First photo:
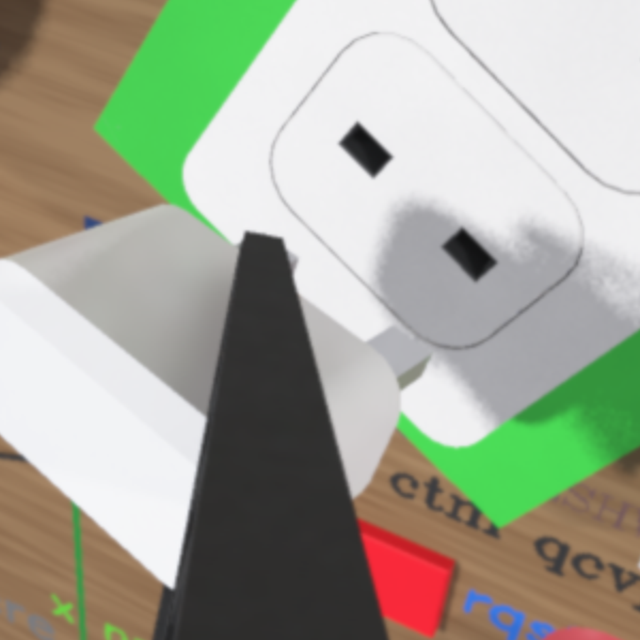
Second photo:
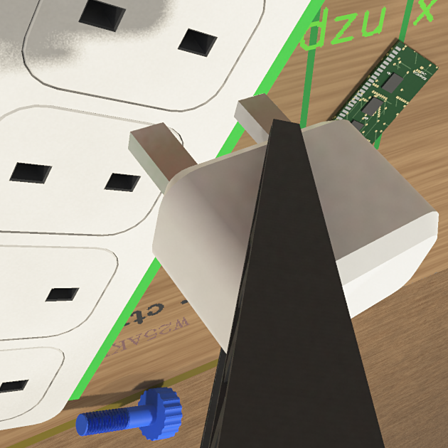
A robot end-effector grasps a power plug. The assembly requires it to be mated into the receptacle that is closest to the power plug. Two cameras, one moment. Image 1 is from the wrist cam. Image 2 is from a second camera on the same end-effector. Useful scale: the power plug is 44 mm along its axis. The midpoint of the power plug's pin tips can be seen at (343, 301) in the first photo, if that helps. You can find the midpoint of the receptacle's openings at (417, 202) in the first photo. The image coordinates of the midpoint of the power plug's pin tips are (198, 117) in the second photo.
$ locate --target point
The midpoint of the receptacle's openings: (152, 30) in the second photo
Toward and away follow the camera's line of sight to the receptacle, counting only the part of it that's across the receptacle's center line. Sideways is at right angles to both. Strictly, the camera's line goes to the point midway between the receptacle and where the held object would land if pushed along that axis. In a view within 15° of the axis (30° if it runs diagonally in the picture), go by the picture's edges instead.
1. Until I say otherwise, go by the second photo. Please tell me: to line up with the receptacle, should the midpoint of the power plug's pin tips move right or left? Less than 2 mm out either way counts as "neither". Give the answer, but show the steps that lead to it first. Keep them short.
Tip at (198, 117), receptacle at (152, 30)
Gap along the axis ≈ 28.9 mm
Pushed straight in, it lands at (143, 28)
Its miss has a component of 7.3 px left
Scale that way ≈ 4.95 px/mm
Offset = 7.3 / 4.95 = 1.5 mm
Answer: neither

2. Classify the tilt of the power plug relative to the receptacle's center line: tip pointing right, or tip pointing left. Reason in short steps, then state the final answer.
Tip at (198, 117)
30 mm back along its center line: (299, 235)
If it were straight, that would be at (273, 236)
The difference has a component of 22.9 px right
At about 6.26 px/mm, that's 22.9 / 6.26 = 3.7 mm
Its back end leans asin(3.7 / 30) = 7° that way, so its tip points left
Answer: Left

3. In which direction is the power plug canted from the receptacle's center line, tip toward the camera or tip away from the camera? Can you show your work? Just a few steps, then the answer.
Tip at (198, 117)
30 mm back along its center line: (299, 235)
If it were straight, that would be at (273, 236)
The difference has a component of 16.9 px away from the camera
At about 3.33 px/mm, that's 16.9 / 3.33 = 5.1 mm
Its back end leans asin(5.1 / 30) = 10° that way, so its tip points toward the camera
Answer: Toward

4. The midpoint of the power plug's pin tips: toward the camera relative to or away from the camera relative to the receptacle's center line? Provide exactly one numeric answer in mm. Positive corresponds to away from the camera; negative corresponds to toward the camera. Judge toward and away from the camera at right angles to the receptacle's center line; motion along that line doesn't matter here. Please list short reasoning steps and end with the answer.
The second photo: tip at (198, 117), receptacle at (152, 30)
The first photo: tip at (343, 301), receptacle at (417, 202)
Let g be the gap along the axis, d the offset away from the second photo's camera, and s the offset to the right in the second photo
s ≈ -1.5 mm
In the second photo it looks 16.7 mm out along the axis: 0.62 g + 0.79 d + 0.01 s = 16.7
In the first photo it looks 15.6 mm out along the axis: 0.55 g - 0.52 d + 0.66 s = 15.6
Solving: g = 28.8 mm, d = -1.4 mm
Answer: -1.4

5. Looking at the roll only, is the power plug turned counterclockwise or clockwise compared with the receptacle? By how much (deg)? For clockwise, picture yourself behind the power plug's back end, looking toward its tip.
Counterclockwise, 21 degrees

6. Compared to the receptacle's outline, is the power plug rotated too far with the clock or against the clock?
against

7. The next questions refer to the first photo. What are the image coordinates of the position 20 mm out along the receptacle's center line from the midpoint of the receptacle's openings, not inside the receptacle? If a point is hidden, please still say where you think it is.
(360, 261)

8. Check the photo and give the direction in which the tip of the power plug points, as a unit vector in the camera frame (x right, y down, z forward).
[0.58, -0.36, 0.73]

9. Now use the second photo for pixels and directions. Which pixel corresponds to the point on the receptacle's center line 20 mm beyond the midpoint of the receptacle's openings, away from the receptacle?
(190, 88)

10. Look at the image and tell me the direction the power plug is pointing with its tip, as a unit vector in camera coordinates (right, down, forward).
[-0.62, -0.69, 0.36]

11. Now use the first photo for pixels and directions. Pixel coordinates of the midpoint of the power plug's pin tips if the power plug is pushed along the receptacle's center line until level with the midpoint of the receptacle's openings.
(428, 211)

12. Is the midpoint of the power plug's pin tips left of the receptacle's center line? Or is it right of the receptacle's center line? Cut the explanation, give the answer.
Right
